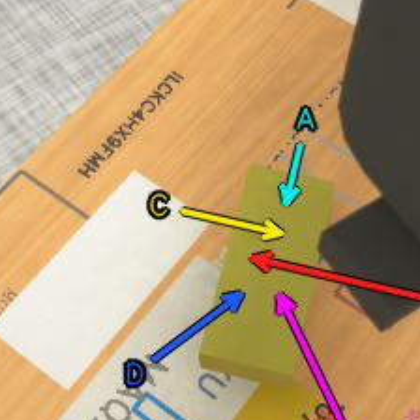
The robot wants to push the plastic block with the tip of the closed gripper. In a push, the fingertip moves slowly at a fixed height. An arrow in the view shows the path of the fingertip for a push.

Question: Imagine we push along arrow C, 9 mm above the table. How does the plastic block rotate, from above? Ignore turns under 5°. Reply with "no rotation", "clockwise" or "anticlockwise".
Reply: clockwise
